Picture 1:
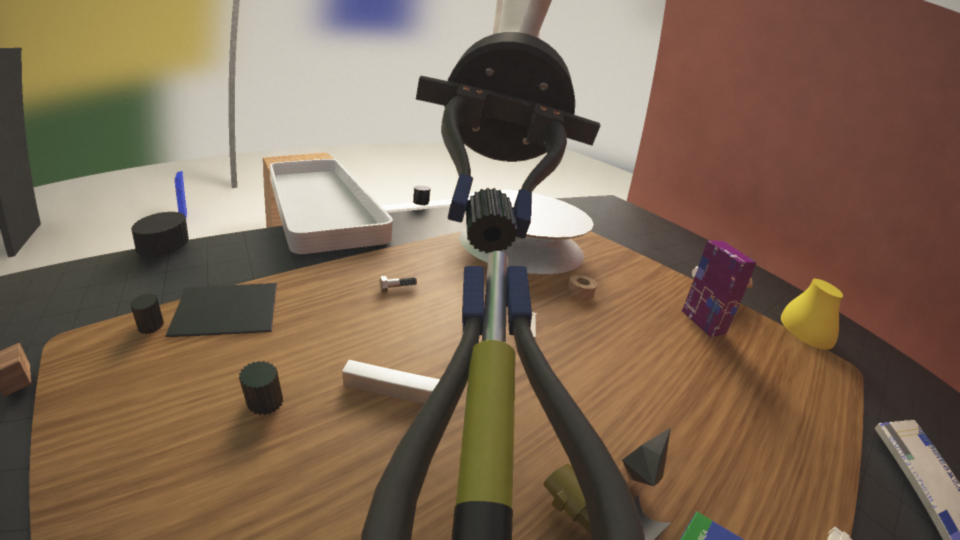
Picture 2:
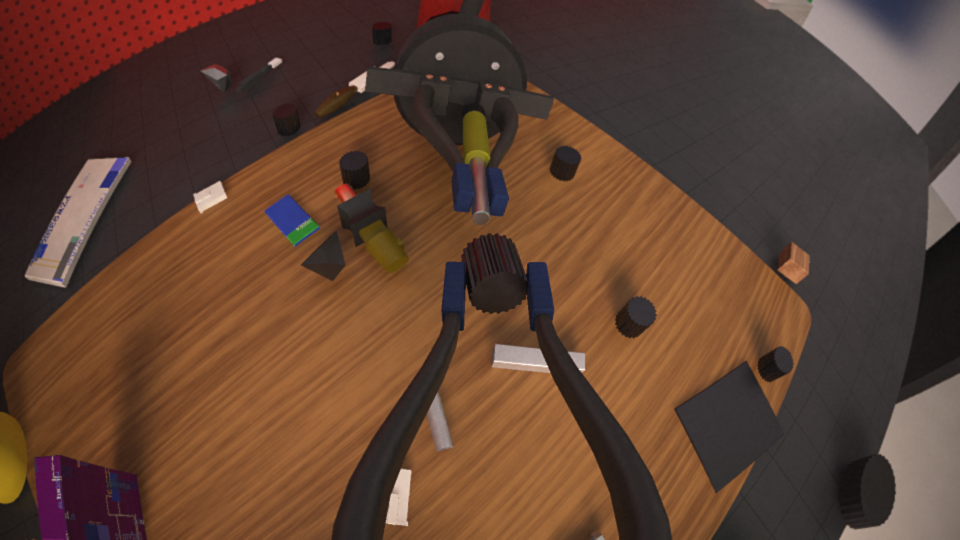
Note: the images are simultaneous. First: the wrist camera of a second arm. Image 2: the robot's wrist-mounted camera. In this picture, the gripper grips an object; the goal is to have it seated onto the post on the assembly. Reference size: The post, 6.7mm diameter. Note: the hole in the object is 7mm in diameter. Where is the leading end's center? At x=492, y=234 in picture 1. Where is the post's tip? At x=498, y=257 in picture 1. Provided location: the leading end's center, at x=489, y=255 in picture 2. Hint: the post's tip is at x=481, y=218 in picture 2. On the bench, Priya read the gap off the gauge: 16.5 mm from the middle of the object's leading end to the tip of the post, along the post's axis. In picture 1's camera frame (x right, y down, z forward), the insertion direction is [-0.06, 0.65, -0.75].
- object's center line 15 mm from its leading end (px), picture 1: x=489, y=211
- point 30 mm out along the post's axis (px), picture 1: x=500, y=210
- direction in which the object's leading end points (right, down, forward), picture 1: [0.06, 0.68, -0.73]
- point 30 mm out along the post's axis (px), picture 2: x=485, y=278
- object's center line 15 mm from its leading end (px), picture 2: x=497, y=286
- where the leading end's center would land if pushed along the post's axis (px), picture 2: x=486, y=224
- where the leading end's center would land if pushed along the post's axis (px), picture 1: x=490, y=262
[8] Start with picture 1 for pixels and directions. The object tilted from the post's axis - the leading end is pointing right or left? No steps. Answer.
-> right
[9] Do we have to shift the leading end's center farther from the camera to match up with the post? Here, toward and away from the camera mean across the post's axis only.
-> no
